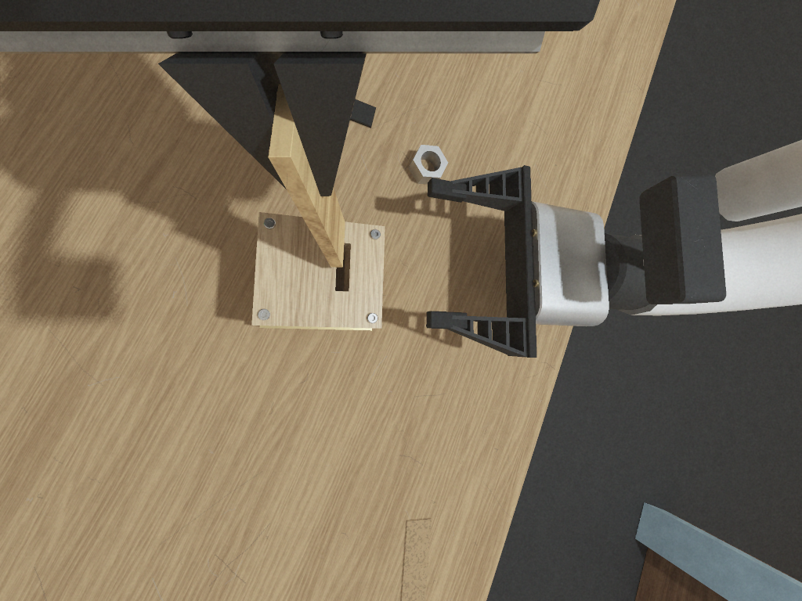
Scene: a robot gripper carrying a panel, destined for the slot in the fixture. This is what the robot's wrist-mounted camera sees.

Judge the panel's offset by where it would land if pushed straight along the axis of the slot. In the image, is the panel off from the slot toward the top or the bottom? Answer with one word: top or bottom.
top
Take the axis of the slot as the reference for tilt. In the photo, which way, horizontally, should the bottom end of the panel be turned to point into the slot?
Left
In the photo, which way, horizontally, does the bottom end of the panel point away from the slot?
Right
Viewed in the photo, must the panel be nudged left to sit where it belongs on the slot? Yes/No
No
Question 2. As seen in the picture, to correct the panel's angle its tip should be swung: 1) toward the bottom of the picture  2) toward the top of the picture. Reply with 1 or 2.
2
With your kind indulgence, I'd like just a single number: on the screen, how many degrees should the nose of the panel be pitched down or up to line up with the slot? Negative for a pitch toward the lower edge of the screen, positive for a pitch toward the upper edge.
+12°
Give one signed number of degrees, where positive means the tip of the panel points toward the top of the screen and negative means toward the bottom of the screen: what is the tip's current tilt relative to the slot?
-12
